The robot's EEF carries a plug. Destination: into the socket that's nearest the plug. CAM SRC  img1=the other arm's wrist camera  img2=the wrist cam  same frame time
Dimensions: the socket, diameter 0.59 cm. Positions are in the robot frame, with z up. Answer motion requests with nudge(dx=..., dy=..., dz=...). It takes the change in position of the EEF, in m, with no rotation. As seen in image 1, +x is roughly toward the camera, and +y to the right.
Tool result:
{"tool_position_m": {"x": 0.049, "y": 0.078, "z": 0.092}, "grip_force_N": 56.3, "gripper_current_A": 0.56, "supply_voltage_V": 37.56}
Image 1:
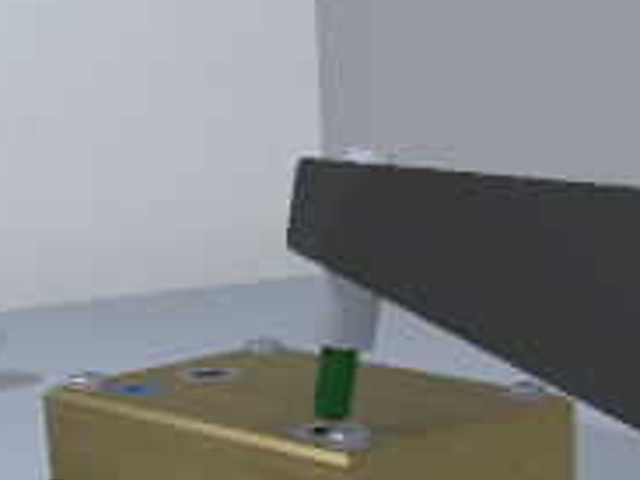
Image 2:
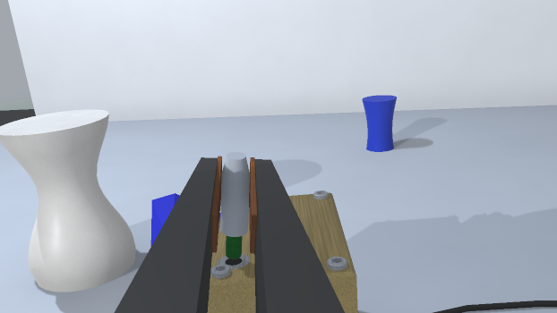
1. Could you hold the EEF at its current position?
nudge(dx=0.000, dy=0.000, dz=0.000)
